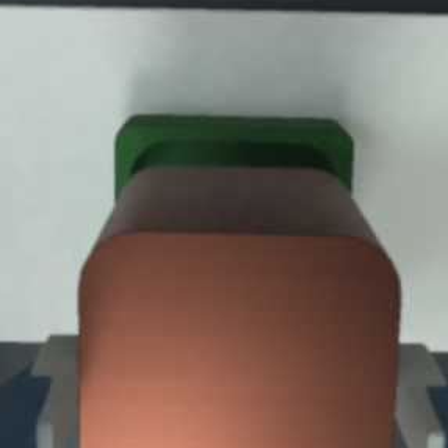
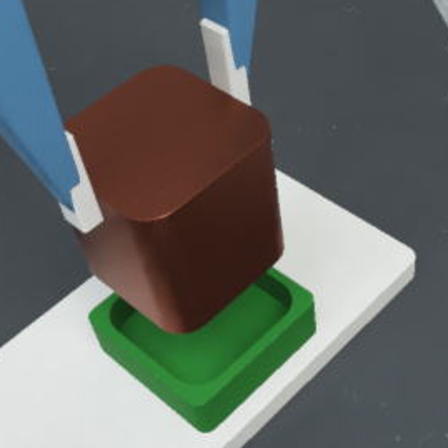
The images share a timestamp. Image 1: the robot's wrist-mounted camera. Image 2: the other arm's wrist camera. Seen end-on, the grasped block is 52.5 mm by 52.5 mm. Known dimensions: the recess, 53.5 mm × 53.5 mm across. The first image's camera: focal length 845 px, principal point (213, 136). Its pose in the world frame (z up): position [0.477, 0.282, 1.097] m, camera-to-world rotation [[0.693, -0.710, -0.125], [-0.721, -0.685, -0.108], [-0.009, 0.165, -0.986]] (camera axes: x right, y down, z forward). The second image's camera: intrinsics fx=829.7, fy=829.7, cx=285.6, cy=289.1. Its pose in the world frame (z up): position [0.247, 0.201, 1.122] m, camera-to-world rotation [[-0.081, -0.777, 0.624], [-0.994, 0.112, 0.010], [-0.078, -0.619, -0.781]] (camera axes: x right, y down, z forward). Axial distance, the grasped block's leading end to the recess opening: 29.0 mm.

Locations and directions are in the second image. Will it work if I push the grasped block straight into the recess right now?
Yes. It's lined up and straight, so slide it straight in.
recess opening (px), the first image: (231, 243)
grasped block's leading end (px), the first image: (233, 280)
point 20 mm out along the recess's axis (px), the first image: (232, 267)
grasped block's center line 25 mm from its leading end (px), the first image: (235, 323)
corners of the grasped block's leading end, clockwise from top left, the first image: (117, 163), (355, 169), (344, 392), (117, 386)
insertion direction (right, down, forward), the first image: [0.01, -0.17, 0.99]
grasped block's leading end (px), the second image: (186, 254)
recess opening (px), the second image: (200, 306)
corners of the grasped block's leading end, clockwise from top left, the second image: (77, 263), (190, 176), (297, 244), (182, 345)
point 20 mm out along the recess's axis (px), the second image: (191, 271)
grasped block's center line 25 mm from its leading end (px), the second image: (173, 202)
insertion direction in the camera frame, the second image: [0.08, 0.62, 0.78]
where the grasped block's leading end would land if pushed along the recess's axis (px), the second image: (200, 306)
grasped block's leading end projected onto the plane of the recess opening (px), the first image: (232, 243)
